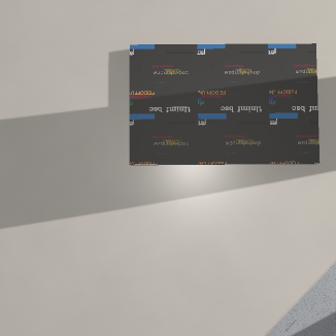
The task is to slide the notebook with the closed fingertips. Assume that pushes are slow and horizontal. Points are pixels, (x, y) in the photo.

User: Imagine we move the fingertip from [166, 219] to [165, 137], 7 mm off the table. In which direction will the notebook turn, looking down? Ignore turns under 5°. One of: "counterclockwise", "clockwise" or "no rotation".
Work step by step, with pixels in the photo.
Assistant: In the photo, it goes mostly up.
The center of mass is at [223, 104].
The push's line passes left of the center of mass.
Pushing up, left of the center of mass, turns it clockwise.
Answer: clockwise
